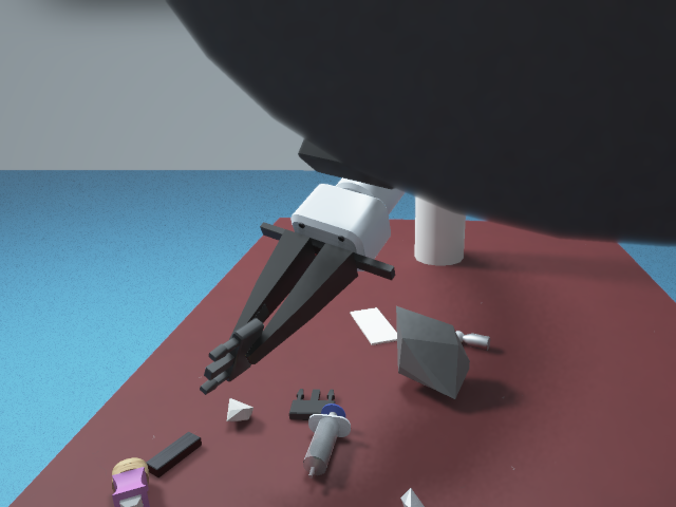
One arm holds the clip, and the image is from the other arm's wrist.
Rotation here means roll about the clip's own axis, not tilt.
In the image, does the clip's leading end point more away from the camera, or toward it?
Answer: Toward
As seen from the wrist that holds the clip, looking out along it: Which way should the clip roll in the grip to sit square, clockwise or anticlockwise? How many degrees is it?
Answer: Clockwise, 17 degrees
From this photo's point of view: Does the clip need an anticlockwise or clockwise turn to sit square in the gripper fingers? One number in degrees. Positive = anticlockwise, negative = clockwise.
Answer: 17
